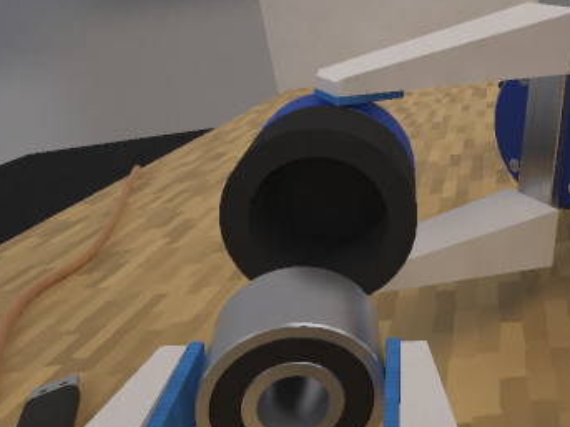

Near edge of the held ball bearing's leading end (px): (316, 267)

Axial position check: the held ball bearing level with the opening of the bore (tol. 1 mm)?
No
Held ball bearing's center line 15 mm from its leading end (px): (293, 405)

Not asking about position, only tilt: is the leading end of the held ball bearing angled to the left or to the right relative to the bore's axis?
Left
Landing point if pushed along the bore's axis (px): (316, 267)

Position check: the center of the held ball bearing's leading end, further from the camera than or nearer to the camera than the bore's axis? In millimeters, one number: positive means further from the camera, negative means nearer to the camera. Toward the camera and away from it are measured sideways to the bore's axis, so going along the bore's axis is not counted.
11.3

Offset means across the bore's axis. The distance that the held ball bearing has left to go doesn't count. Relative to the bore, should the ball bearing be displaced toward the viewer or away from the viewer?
Toward the viewer
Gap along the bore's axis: 22.8 mm
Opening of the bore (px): (318, 221)
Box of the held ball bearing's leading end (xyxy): [211, 266, 378, 406]
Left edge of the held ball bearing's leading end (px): (212, 329)
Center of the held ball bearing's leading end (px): (297, 339)
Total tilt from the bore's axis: 8.1°
